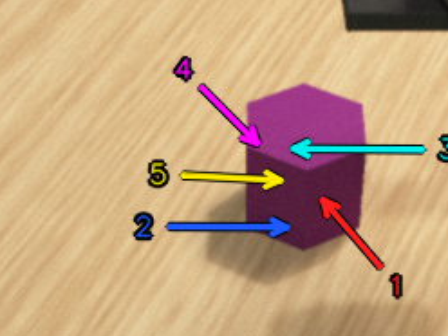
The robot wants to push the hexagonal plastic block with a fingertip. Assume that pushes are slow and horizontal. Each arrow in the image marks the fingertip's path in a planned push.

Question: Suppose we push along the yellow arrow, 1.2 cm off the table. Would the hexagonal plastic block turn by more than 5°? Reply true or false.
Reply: false
